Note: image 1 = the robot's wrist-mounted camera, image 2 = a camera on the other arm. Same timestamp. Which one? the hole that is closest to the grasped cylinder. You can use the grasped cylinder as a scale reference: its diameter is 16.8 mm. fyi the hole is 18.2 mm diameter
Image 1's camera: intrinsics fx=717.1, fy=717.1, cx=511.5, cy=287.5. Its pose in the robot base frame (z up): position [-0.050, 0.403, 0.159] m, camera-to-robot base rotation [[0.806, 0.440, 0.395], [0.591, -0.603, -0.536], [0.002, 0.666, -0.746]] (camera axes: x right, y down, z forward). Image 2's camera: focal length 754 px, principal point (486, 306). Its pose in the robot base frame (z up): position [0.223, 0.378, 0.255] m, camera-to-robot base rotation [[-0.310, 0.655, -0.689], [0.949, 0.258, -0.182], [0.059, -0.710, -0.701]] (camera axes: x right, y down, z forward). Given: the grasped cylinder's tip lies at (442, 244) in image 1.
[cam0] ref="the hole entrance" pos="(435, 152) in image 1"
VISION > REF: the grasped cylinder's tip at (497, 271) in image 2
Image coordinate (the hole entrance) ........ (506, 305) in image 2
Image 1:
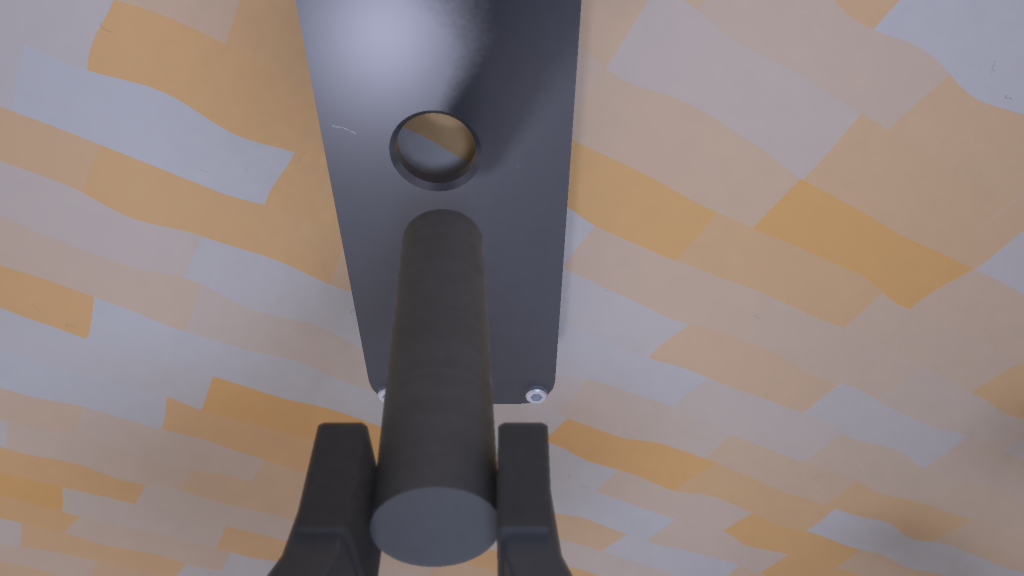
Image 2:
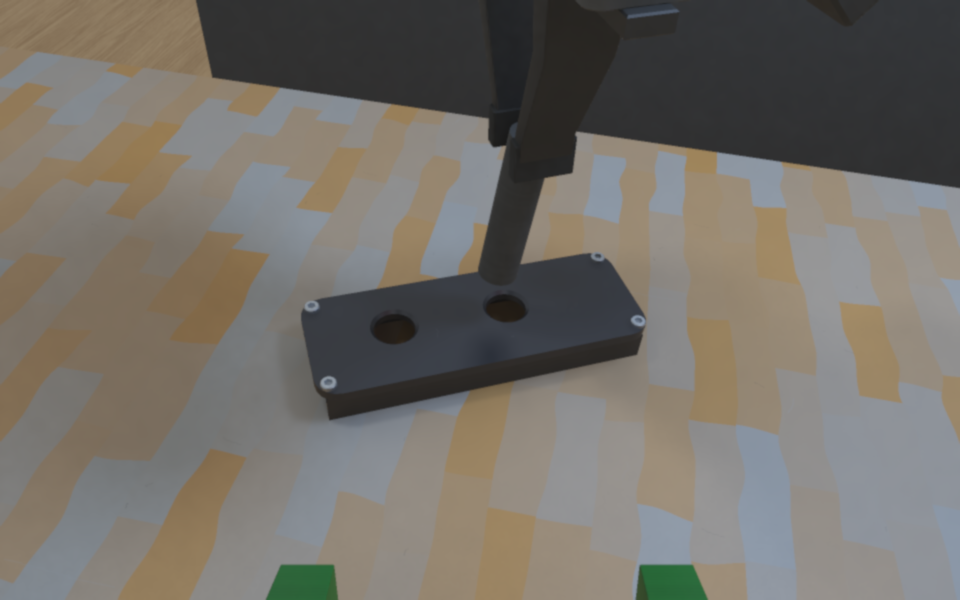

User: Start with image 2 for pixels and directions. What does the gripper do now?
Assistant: Swing the grasped cylinder's back end 7° left, pivoting on its tip. Shift the grasped cylinder 5.1 mm right and 5.3 mm away from the camera. Then guide it straight in.
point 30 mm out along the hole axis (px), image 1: (423, 233)
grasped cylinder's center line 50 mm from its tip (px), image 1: (438, 423)
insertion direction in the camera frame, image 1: [0.00, -0.67, 0.75]
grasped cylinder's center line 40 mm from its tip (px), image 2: (516, 197)
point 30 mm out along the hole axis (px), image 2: (511, 255)
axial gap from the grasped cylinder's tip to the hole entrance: 24.8 mm
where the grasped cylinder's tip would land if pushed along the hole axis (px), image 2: (493, 313)
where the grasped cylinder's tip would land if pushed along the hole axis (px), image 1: (450, 178)
